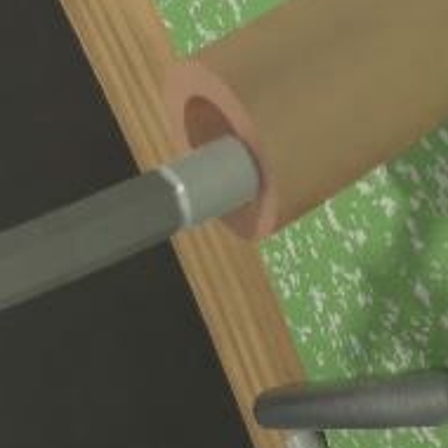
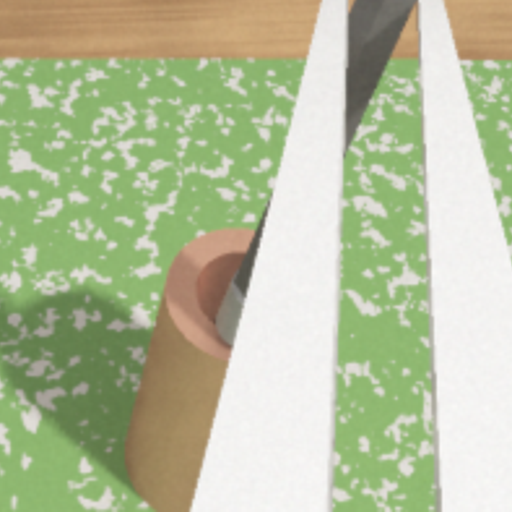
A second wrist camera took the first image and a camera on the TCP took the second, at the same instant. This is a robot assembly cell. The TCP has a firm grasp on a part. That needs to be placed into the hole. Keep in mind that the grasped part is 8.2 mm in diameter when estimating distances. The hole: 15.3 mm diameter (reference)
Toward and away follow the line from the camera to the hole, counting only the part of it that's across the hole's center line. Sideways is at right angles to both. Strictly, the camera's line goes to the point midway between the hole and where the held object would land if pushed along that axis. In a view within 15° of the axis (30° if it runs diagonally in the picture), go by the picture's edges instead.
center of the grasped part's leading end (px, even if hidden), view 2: (239, 328)

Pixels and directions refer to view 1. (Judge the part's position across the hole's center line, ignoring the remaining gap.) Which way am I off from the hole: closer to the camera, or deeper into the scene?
Closer to the camera.

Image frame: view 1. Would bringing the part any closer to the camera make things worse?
Yes

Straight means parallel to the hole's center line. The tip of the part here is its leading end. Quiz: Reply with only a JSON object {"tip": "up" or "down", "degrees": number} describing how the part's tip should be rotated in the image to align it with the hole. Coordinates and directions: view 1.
{"tip": "up", "degrees": 4.0}
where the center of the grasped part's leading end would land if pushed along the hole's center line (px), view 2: (239, 330)

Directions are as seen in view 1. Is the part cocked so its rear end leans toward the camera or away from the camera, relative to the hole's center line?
toward

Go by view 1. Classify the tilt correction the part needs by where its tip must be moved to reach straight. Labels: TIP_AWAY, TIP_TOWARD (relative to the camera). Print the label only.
TIP_TOWARD
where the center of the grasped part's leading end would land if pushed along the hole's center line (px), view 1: (246, 163)
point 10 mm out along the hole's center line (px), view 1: (150, 189)
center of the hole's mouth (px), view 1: (217, 151)
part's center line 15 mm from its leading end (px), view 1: (134, 215)
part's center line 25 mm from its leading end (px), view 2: (287, 221)
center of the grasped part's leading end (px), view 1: (244, 164)

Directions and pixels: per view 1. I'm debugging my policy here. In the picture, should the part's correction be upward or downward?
Upward
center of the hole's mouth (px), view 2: (243, 292)
